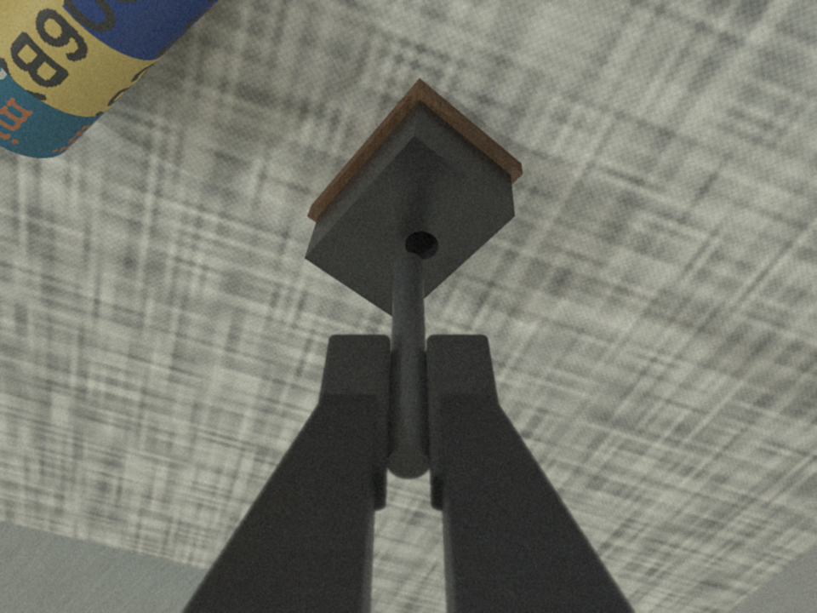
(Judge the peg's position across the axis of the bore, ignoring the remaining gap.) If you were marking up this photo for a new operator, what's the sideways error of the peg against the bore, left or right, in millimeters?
Left, 2.3 mm

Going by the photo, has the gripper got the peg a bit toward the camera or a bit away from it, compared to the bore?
A bit away from the camera, 1.0 mm.

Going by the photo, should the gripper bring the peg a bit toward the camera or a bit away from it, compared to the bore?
A bit toward the camera, 1.0 mm.

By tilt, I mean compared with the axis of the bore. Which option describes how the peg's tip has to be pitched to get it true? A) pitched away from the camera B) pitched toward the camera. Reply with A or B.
B

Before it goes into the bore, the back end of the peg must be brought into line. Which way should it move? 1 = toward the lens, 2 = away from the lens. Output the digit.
2

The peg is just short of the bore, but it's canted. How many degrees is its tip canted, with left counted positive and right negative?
+3°

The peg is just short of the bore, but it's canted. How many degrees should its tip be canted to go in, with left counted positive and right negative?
-3°

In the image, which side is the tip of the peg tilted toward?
Left
